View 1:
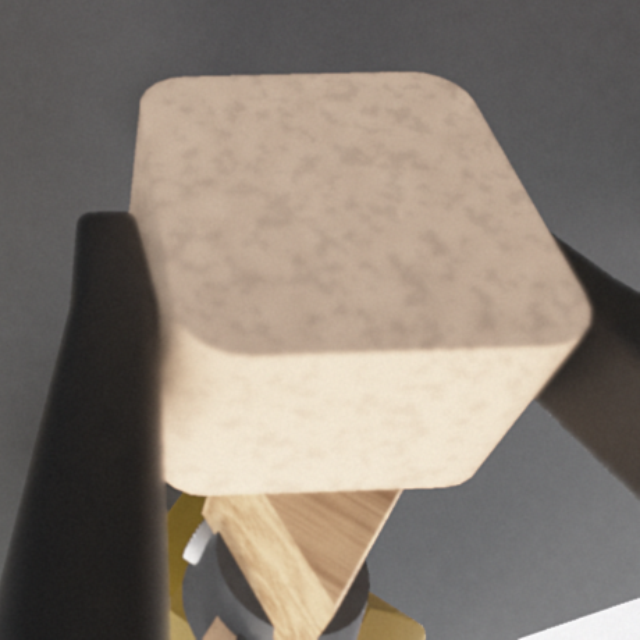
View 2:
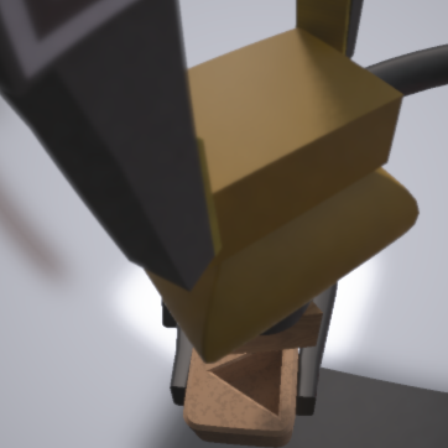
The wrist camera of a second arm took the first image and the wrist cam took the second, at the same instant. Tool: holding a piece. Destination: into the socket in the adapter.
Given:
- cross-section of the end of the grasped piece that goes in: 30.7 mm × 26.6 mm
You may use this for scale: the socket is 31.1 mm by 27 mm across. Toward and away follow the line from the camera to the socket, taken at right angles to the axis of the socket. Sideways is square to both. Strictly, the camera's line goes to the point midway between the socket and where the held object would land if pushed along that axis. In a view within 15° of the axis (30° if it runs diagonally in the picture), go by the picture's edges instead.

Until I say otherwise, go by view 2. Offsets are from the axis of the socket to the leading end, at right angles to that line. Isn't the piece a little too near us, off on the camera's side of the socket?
No
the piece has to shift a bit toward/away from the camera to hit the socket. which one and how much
toward, 9 mm
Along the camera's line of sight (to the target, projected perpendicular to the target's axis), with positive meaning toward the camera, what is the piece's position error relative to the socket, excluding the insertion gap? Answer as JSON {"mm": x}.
{"mm": -9}
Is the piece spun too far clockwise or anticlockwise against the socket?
anticlockwise
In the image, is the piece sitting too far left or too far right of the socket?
Right
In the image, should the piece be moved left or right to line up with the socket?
Left
